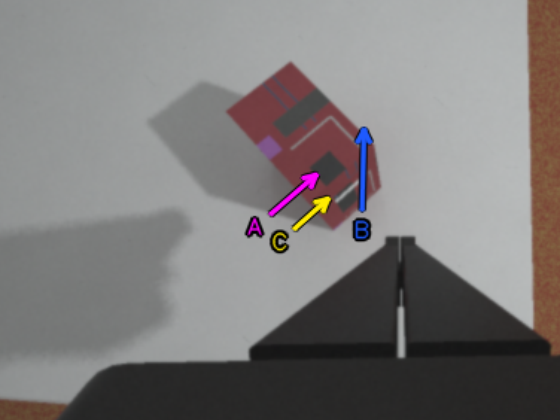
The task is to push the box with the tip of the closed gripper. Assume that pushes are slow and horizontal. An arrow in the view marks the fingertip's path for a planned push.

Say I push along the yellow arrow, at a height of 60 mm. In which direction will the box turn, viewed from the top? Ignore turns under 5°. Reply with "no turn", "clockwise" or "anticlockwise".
anticlockwise
